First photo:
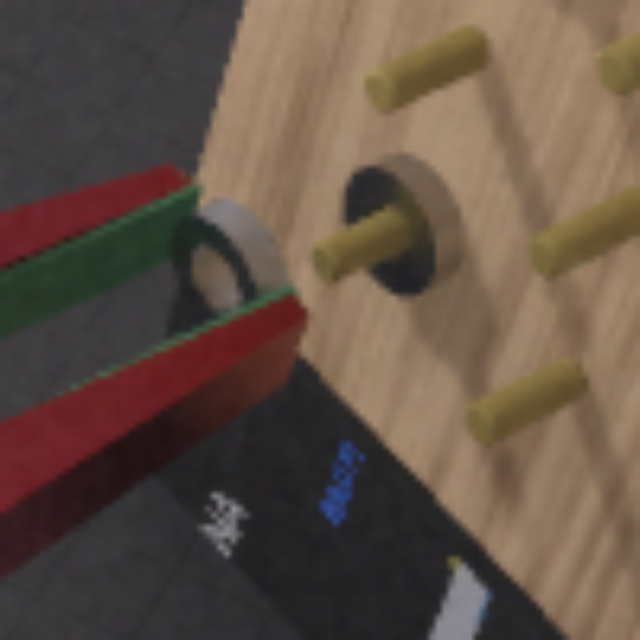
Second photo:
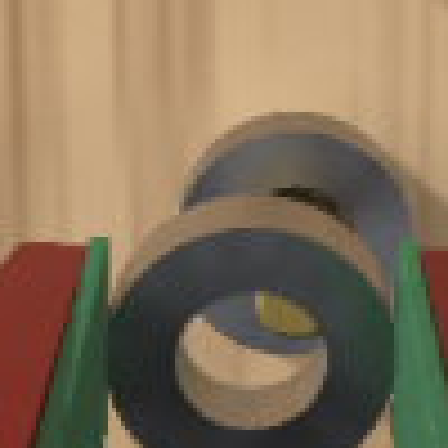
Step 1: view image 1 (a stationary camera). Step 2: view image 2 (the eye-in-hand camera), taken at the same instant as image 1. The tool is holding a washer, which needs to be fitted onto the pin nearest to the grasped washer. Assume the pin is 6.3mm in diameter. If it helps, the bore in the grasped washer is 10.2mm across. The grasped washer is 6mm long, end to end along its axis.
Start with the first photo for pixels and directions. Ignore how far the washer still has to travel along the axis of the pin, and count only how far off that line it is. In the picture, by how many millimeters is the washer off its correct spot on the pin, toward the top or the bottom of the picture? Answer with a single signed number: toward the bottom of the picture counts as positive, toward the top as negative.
-4.8 mm
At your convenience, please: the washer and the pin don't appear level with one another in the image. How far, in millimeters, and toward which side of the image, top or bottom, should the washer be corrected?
Toward the bottom, 4.8 mm
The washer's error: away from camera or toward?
Toward the camera.
